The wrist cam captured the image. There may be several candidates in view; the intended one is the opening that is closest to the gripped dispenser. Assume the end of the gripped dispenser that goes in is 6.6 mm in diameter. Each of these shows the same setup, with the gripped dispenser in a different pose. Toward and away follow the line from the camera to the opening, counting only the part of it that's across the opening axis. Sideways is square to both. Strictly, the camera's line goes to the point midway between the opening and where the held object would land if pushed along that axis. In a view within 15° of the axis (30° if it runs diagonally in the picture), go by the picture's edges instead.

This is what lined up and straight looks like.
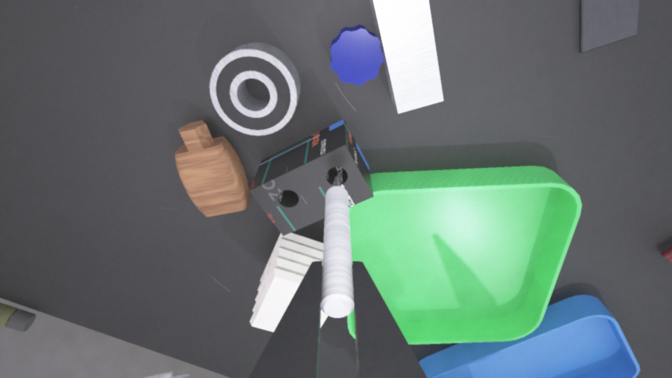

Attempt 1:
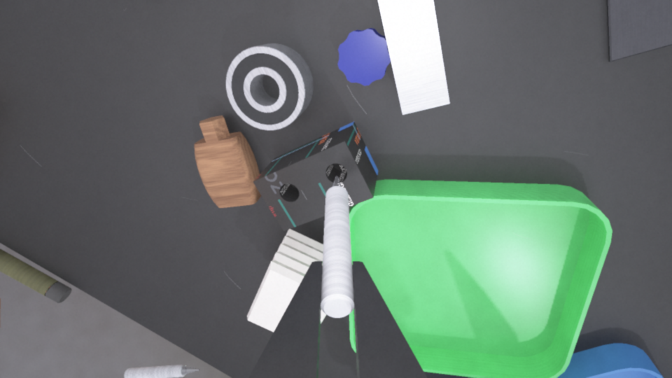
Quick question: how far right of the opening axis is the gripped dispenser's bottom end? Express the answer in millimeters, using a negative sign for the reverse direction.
1

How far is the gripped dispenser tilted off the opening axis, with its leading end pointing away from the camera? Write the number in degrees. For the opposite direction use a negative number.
-0.9
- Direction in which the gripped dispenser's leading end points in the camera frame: [0.00, -0.51, 0.86]

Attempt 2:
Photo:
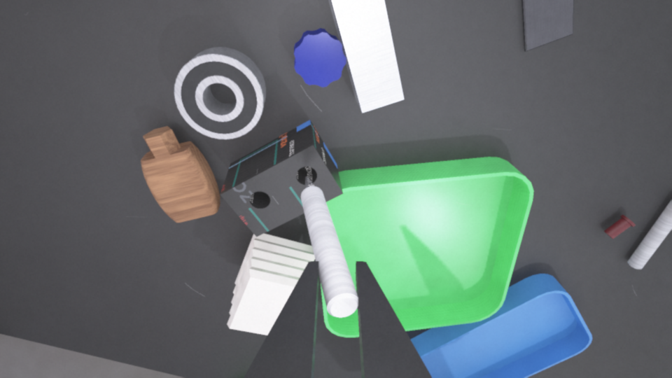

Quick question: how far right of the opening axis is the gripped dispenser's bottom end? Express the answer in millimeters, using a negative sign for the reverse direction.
0

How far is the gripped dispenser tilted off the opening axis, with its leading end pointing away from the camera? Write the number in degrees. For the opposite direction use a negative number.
-0.4
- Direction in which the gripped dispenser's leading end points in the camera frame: [-0.21, -0.51, 0.84]

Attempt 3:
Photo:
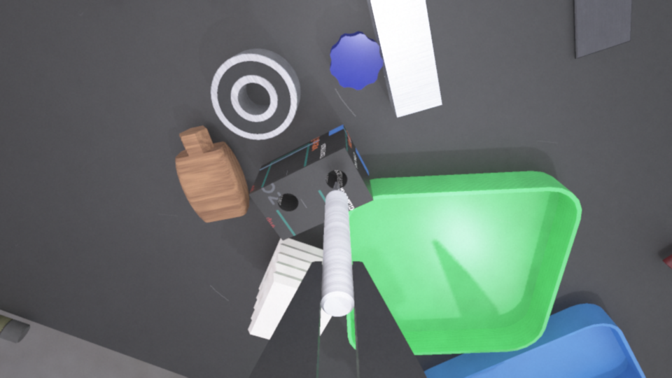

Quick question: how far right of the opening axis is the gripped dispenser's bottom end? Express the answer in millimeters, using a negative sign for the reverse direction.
0

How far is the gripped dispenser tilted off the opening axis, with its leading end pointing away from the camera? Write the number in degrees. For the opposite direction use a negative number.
0.2
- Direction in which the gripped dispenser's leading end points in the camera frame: [0.00, -0.47, 0.88]

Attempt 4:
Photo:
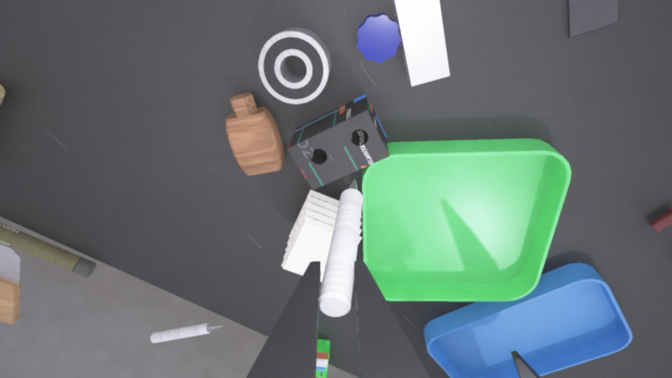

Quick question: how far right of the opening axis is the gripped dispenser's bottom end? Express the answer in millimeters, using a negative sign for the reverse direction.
-3

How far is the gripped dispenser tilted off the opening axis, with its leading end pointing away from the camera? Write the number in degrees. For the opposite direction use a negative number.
0.9
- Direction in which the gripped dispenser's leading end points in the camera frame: [0.12, -0.49, 0.87]

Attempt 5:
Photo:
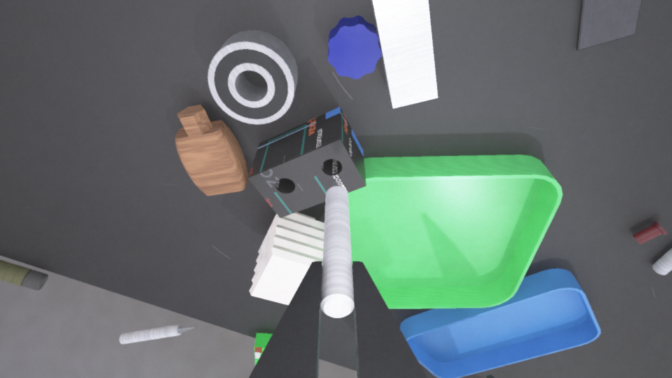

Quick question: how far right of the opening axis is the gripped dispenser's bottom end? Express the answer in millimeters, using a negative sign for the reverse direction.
3

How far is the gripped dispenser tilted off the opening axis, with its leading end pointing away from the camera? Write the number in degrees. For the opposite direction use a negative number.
8.3
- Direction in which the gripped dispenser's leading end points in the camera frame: [0.00, -0.51, 0.86]

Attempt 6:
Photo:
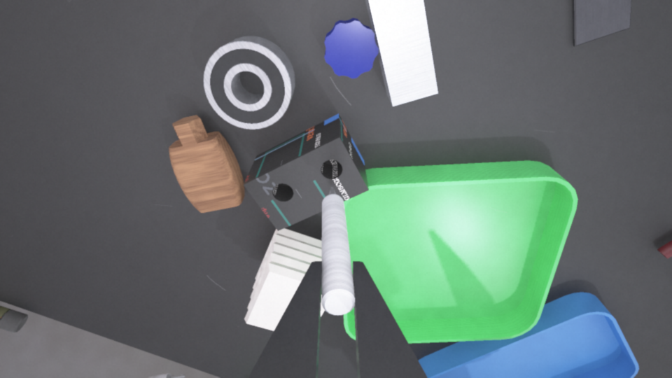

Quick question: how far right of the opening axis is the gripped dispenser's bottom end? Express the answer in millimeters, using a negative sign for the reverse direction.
0

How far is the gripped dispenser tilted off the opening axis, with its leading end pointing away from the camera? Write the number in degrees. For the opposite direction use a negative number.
4.4
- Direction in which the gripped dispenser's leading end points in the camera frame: [-0.03, -0.43, 0.90]

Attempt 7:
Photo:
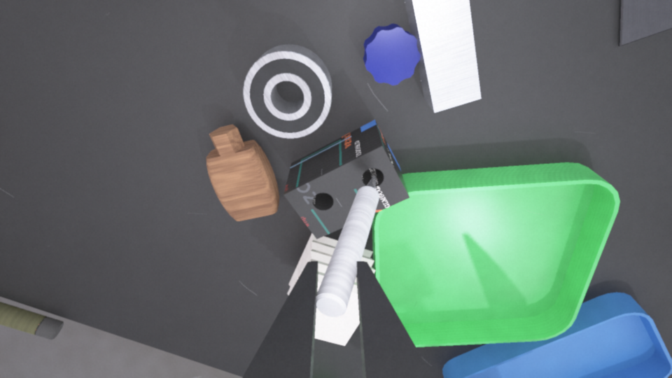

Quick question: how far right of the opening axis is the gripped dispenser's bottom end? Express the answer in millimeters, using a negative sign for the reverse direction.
1
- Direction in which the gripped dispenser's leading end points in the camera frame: [0.25, -0.51, 0.82]
